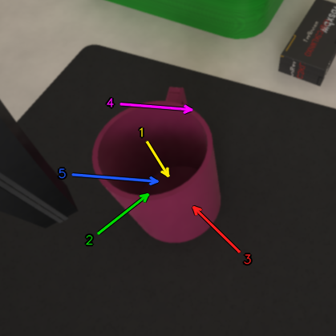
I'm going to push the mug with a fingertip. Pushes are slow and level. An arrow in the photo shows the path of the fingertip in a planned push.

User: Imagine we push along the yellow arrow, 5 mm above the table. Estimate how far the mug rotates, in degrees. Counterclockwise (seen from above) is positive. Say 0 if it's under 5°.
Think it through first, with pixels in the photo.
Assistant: The push goes from [147, 142] to [168, 175].
In the photo, it goes mostly down.
The center of mass is at [171, 175]. Projected to the push's height, it's at [179, 193].
The push's line passes through the center of mass.
Pushing down, through the center of mass, slides it with almost no turn.
Answer: 0
